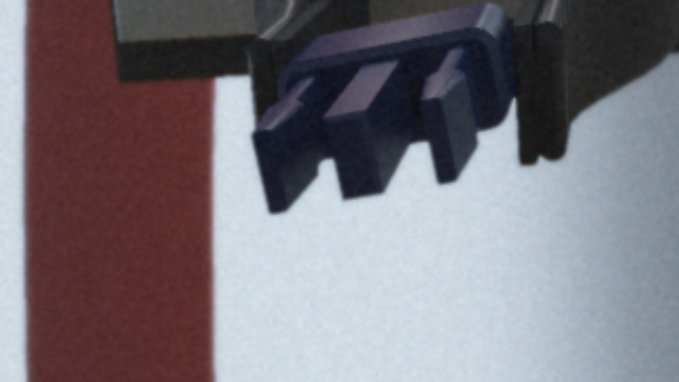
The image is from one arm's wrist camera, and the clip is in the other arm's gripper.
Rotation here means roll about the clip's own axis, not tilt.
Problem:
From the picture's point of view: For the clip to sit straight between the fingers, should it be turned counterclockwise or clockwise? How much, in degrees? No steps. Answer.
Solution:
Clockwise, 8°

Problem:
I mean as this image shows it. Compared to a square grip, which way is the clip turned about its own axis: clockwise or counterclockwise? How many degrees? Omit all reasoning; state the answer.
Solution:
Counterclockwise, 8°
